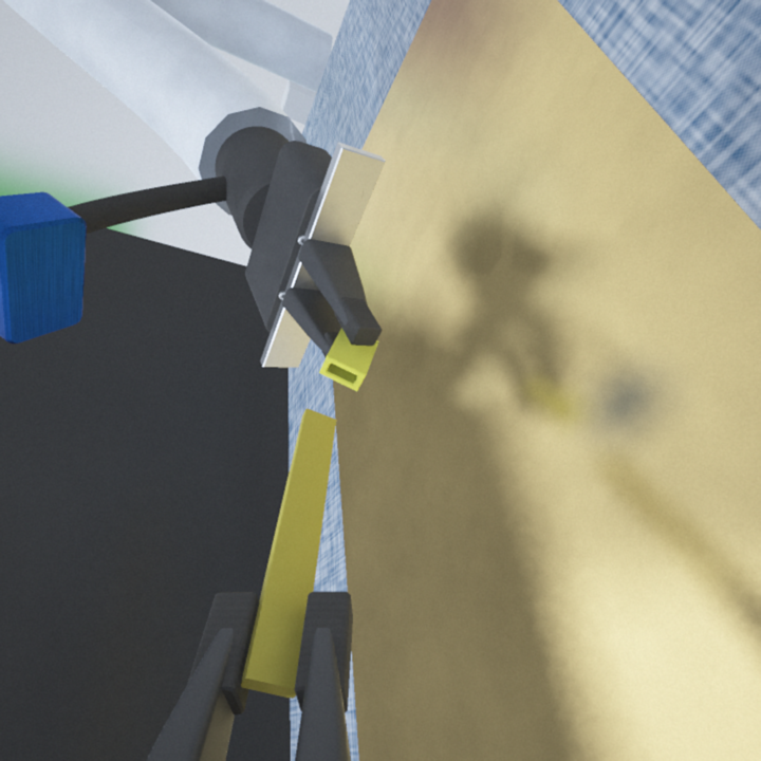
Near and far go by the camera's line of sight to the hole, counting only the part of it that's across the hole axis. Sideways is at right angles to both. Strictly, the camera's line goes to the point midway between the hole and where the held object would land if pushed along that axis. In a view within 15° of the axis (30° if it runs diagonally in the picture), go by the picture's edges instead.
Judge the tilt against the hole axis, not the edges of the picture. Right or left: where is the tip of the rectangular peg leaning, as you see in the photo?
left
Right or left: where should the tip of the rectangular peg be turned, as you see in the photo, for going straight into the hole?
right
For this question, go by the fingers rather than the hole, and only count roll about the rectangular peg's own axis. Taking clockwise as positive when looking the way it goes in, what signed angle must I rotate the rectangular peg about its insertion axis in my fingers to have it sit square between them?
-28°
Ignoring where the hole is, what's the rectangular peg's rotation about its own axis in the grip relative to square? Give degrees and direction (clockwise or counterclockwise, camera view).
28° clockwise
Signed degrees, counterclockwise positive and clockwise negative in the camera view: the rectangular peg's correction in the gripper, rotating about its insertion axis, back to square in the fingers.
28°
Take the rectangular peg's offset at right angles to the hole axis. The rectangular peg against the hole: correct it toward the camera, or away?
toward the camera
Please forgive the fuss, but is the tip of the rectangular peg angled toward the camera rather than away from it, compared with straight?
No
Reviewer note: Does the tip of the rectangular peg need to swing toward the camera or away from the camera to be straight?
The tip needs to swing 5° toward the camera.
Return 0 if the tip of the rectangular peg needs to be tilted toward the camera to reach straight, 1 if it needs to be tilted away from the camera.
0
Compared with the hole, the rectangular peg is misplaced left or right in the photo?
Left
